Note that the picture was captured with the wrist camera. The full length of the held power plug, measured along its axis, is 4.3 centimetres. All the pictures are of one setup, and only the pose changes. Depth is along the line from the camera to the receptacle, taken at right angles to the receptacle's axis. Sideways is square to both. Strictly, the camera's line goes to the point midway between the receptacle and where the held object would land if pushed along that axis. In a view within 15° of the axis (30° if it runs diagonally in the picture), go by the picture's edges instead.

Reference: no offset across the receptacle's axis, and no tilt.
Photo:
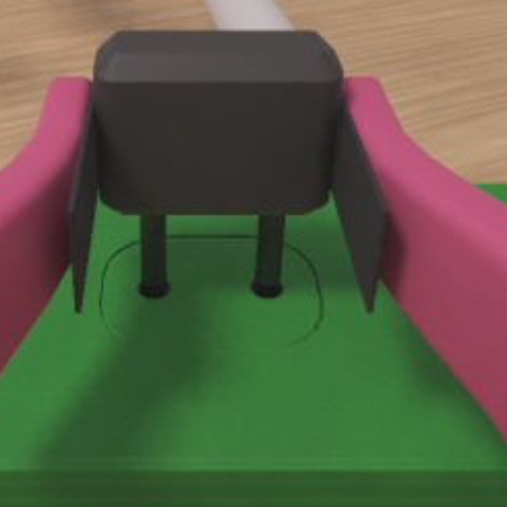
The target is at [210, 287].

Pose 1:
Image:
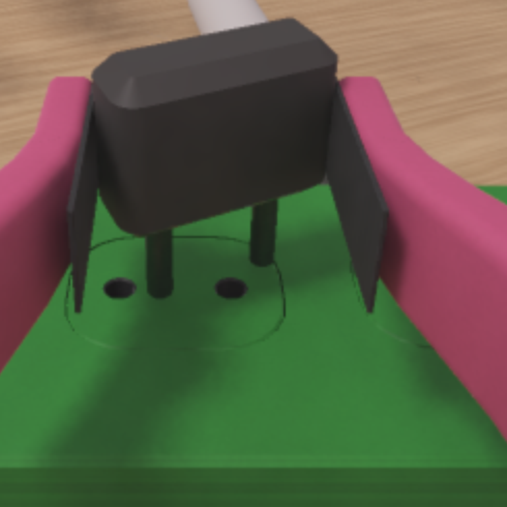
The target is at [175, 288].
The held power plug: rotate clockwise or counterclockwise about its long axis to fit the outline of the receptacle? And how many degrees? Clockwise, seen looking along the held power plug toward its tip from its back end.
24 deg clockwise

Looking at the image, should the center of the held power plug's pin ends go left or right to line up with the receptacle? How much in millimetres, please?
6.2 mm left

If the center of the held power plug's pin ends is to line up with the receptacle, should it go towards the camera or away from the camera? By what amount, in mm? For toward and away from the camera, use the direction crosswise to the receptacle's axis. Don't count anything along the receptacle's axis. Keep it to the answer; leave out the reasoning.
0.3 mm towards

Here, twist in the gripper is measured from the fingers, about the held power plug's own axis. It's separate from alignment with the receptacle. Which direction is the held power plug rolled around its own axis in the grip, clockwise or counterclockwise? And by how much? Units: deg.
24 deg counterclockwise

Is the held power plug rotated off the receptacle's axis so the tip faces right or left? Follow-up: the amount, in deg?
0 deg

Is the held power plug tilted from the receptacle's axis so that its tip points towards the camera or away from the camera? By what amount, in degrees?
3 deg away
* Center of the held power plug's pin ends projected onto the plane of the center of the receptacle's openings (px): [211, 287]

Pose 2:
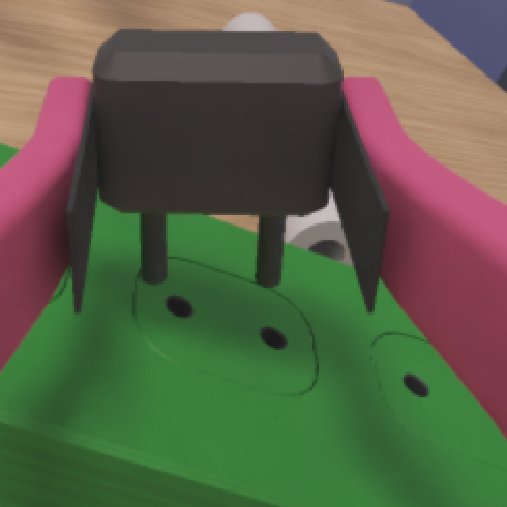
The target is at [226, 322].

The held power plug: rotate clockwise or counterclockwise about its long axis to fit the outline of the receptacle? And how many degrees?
1 deg clockwise

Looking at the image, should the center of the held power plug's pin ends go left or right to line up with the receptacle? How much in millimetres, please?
6.0 mm right

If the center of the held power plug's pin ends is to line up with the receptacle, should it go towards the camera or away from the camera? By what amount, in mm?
10.9 mm away

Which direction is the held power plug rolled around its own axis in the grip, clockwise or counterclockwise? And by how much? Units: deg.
2 deg clockwise

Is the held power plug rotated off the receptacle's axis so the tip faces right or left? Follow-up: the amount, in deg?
20 deg right
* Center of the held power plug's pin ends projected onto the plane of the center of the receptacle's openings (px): [179, 339]

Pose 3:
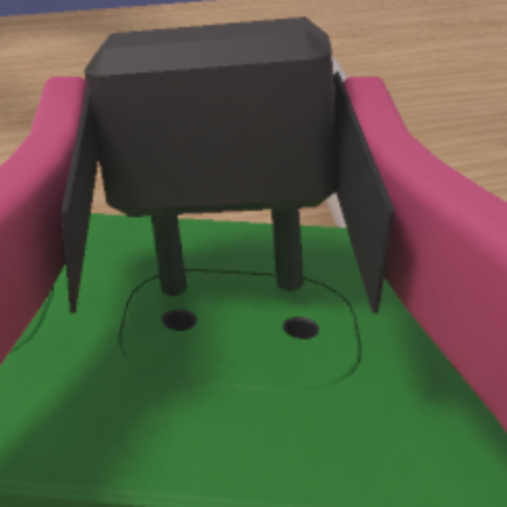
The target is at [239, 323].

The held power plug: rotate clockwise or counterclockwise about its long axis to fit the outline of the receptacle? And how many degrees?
1 deg counterclockwise

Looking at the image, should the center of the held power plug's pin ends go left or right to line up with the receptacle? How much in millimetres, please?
1.5 mm right

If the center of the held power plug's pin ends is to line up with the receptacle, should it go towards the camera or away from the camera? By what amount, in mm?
6.8 mm towards

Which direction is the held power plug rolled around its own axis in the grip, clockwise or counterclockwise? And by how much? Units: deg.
6 deg clockwise

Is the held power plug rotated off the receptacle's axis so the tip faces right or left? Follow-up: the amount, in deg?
7 deg right

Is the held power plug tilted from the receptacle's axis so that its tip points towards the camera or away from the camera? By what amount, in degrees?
1 deg towards
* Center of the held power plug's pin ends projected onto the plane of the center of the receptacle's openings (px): [231, 298]

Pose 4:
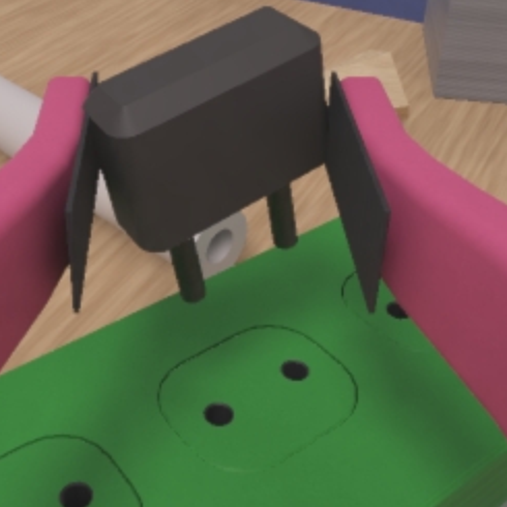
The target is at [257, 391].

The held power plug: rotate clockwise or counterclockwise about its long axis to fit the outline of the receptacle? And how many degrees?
6 deg counterclockwise

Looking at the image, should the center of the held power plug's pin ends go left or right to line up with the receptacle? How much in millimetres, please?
4.4 mm right

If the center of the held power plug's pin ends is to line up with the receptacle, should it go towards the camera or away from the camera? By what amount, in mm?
1.8 mm away

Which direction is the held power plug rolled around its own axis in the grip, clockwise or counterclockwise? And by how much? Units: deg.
30 deg counterclockwise

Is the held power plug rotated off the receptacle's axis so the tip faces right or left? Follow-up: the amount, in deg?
10 deg right

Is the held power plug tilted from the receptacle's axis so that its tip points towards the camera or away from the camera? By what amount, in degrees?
8 deg away
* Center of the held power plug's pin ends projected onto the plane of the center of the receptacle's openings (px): [234, 396]

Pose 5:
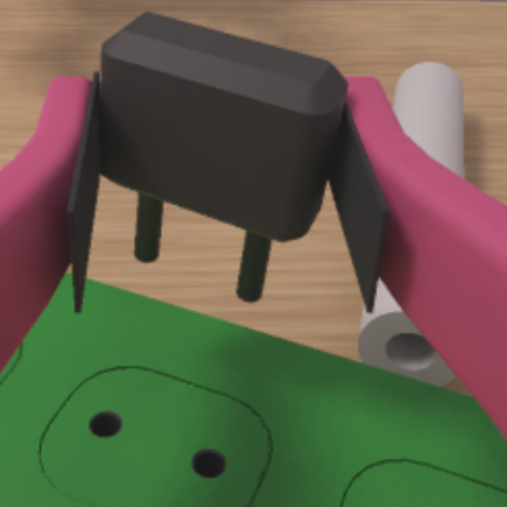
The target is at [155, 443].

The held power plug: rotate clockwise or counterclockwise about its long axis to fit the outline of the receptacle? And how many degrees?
1 deg counterclockwise

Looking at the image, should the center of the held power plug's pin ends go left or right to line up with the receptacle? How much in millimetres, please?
6.7 mm left

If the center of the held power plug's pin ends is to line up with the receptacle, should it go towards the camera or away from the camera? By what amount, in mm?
16.2 mm towards

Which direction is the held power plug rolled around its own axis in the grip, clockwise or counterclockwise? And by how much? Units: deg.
25 deg clockwise

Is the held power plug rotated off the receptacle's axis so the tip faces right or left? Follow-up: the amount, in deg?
5 deg left

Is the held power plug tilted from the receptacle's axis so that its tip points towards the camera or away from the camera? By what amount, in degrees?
3 deg away
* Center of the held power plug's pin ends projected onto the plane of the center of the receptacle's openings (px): [194, 371]

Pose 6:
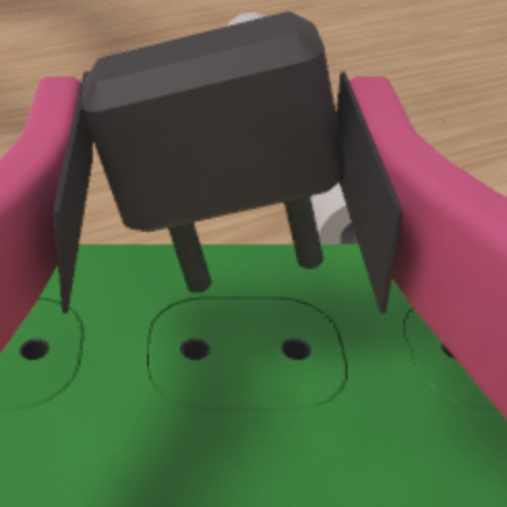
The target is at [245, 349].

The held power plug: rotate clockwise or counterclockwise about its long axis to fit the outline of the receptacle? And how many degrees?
1 deg clockwise

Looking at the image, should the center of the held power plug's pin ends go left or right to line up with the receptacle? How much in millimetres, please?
0.9 mm left

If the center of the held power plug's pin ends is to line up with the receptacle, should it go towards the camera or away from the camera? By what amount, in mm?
6.1 mm away

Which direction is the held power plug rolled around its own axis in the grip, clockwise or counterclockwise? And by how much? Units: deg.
2 deg counterclockwise

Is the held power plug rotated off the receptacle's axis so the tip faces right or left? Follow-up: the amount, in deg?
14 deg right

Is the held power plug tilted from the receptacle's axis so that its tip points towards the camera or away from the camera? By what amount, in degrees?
3 deg away
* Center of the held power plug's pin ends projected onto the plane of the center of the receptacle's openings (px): [248, 373]

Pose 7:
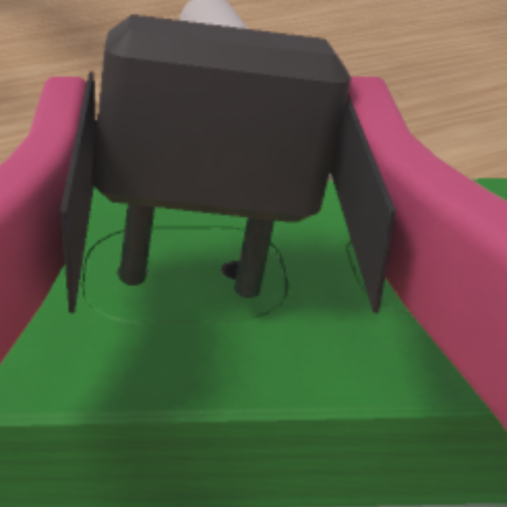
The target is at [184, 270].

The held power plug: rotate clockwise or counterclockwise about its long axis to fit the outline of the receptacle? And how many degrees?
2 deg counterclockwise

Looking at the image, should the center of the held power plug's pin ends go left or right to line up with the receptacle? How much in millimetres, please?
0.9 mm left

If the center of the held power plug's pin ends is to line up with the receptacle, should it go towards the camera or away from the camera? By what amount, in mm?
13.8 mm away

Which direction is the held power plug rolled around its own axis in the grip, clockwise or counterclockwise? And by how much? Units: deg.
0 deg

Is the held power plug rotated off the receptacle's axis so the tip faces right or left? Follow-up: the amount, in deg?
7 deg left

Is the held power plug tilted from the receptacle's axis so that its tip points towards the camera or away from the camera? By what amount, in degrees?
3 deg towards
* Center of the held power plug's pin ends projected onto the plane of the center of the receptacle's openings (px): [189, 319]
